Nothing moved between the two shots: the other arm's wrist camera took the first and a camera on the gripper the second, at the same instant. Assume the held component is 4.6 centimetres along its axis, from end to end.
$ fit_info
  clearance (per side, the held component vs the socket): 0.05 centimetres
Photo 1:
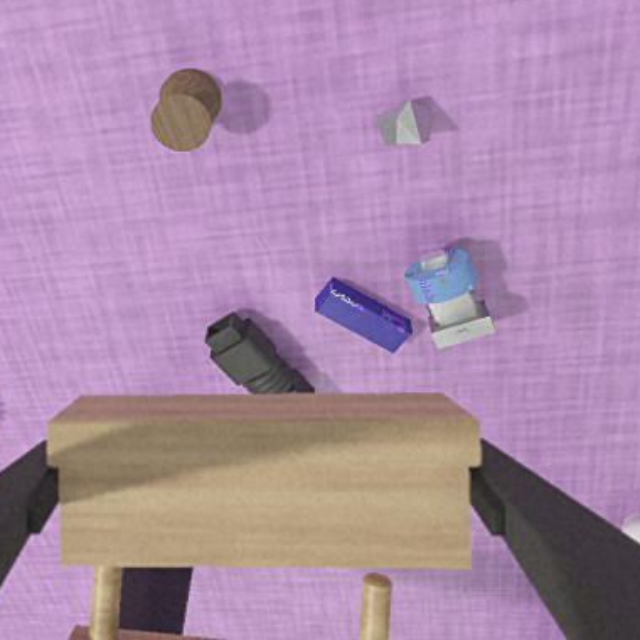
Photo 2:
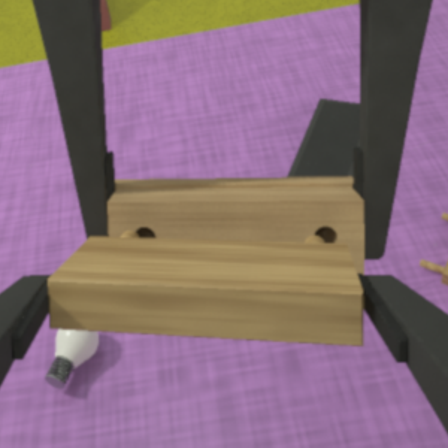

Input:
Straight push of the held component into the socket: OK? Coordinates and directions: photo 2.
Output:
No. Tilt the held component's rear end 5° right, pivoting on its leading end. Shift the held component 3.5 mm right. Then guide it straight in.

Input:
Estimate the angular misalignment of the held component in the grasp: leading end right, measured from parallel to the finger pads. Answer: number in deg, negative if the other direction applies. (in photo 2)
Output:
7

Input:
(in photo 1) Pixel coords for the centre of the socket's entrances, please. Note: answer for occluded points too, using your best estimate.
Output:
(261, 544)

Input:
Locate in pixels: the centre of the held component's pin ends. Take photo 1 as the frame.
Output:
(241, 565)

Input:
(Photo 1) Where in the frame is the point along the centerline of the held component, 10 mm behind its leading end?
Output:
(237, 623)

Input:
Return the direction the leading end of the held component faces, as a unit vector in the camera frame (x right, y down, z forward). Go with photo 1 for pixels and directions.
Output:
[0.07, -1.00, 0.02]

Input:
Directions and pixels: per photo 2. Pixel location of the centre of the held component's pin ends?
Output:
(220, 242)

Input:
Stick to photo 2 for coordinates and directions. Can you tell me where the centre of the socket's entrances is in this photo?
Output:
(233, 237)

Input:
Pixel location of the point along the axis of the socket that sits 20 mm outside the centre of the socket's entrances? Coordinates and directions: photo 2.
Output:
(235, 262)

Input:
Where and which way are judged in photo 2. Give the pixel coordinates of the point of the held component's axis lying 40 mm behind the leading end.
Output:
(202, 300)

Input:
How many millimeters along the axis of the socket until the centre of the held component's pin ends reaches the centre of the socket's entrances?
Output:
3.6 mm

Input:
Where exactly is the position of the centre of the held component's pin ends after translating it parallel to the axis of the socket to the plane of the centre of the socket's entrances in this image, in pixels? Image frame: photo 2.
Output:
(220, 238)

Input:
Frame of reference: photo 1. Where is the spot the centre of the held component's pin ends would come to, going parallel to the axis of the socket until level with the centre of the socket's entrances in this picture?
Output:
(241, 544)
